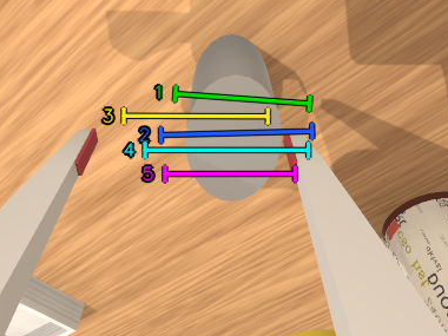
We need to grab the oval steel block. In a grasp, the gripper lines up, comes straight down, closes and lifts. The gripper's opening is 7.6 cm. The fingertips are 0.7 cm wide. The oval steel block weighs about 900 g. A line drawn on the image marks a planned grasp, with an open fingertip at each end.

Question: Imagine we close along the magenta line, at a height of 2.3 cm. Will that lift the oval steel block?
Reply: No
